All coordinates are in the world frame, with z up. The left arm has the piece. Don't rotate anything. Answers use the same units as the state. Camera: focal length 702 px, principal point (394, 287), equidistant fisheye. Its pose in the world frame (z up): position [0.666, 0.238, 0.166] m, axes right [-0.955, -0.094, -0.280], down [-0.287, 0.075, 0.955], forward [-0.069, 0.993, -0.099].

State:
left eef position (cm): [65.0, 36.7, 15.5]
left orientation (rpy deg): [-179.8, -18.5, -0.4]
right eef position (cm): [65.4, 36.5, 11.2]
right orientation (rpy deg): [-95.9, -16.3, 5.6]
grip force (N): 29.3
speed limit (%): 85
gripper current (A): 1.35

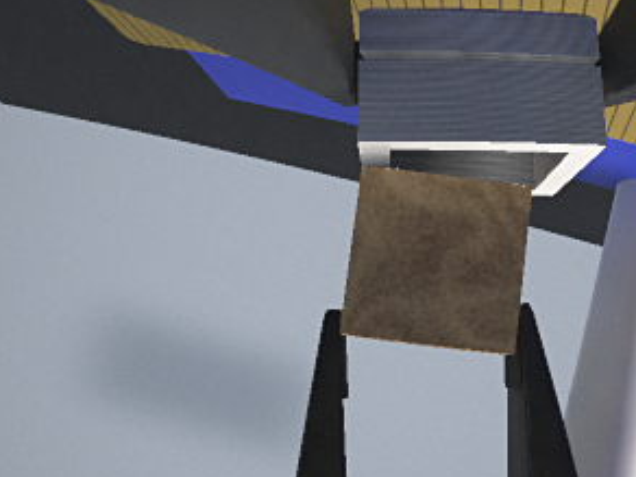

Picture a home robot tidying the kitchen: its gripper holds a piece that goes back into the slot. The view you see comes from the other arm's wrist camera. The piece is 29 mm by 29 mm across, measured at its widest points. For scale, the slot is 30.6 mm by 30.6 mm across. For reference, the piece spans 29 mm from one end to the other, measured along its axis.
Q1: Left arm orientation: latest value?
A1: [-179.8, -18.5, -0.4]

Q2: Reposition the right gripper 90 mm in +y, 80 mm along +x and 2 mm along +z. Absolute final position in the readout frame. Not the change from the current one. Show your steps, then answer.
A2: Now at [65.4, 36.5, 11.2]
Move by [8.0, 9.0, 0.2]
x: 65.4 + 8.0 = 73.4
y: 36.5 + 9.0 = 45.5
z: 11.2 + 0.2 = 11.4
Answer: [73.4, 45.5, 11.4]
